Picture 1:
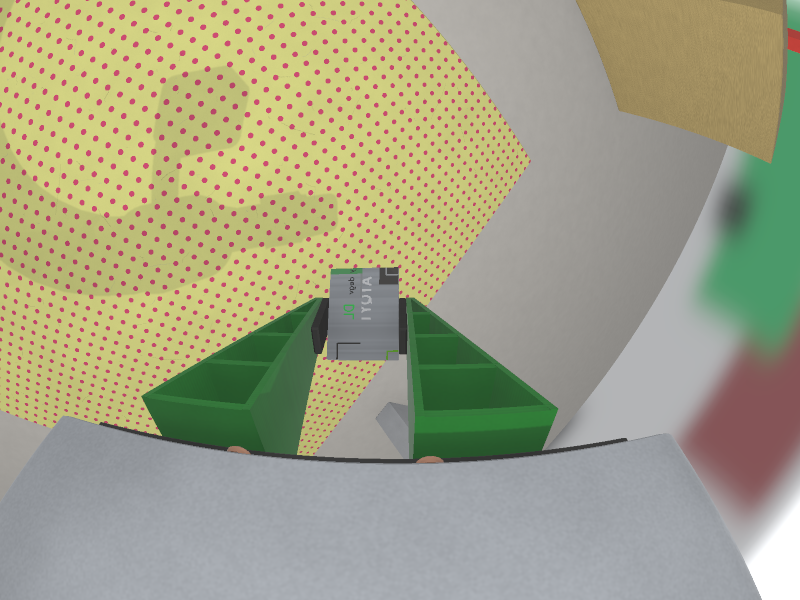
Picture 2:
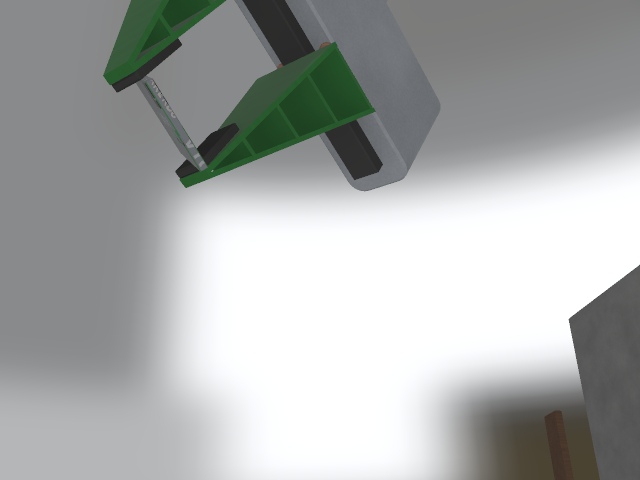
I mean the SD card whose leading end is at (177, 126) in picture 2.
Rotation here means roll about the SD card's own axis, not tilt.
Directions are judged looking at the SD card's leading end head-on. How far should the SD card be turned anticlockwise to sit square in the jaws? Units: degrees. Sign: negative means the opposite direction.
+3.2
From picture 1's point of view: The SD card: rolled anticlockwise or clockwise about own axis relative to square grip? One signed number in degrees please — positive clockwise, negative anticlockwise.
-3.2
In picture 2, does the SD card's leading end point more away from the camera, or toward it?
toward
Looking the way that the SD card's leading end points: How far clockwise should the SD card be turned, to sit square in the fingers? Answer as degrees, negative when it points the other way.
+3.2
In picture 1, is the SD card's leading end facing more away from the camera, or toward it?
away
